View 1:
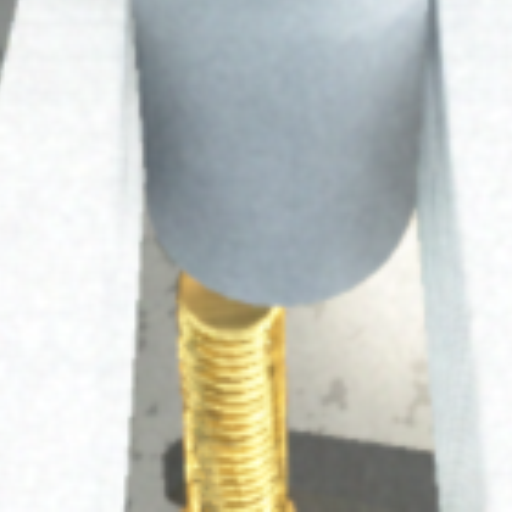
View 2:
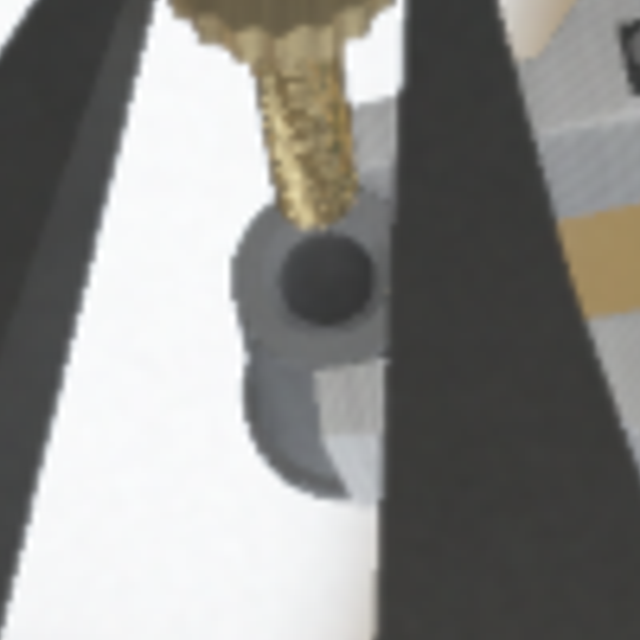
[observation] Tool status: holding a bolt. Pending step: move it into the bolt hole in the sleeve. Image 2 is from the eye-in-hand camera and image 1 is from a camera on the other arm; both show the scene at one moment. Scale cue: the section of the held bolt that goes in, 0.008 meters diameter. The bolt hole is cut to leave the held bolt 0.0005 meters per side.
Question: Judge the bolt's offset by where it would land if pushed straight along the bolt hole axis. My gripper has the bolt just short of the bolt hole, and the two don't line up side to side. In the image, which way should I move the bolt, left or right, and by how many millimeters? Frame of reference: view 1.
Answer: Right, 3.6 mm
